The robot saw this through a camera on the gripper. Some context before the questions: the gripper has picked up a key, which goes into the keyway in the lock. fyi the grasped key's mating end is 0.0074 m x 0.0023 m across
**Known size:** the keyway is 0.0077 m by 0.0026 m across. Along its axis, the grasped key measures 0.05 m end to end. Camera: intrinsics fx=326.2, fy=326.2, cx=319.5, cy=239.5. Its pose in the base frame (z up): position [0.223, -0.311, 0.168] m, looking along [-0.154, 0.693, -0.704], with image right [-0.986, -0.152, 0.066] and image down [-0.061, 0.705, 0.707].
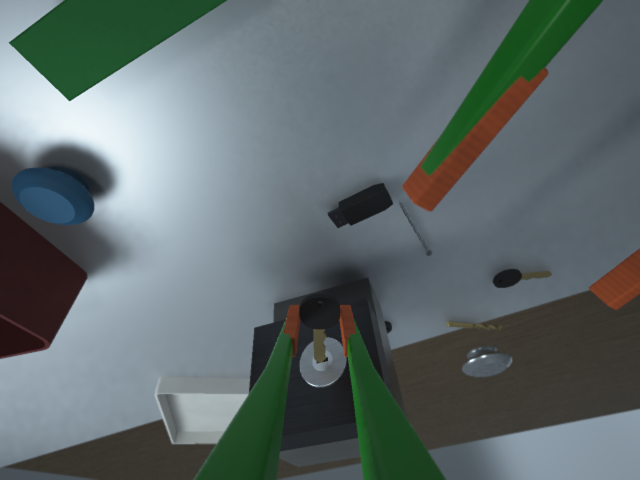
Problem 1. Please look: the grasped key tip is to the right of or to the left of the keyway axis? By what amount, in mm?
0 mm
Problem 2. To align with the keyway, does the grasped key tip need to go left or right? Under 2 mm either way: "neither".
neither
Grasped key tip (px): [320, 360]
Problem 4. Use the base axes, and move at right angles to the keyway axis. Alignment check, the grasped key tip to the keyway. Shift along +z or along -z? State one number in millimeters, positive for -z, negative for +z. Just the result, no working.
2
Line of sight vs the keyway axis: 30.2°
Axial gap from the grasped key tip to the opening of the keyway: 5 mm
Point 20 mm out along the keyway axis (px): [310, 346]
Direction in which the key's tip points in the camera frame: [0.00, 0.88, 0.47]
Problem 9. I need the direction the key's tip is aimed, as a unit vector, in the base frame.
[-0.13, 0.95, 0.30]
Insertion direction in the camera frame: [0.35, 0.65, 0.68]
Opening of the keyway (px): [322, 360]
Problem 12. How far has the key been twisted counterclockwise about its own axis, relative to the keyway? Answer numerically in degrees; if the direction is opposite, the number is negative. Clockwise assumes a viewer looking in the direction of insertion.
-0.7
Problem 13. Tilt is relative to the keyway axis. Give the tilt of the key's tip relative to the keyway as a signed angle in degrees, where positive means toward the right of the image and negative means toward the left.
-19.2°
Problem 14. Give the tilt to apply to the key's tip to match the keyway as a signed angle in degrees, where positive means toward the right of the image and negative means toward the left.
+19.2°
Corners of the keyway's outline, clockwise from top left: [316, 359], [327, 357], [328, 361], [316, 363]
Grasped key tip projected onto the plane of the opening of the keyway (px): [322, 364]
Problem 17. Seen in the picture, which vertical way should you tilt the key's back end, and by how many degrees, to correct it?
Down, 18.7°
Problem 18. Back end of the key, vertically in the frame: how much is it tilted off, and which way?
18.7°, up
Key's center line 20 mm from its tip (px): [320, 336]
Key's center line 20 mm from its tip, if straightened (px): [307, 347]
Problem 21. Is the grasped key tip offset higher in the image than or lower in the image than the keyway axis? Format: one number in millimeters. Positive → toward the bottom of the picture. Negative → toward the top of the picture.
2
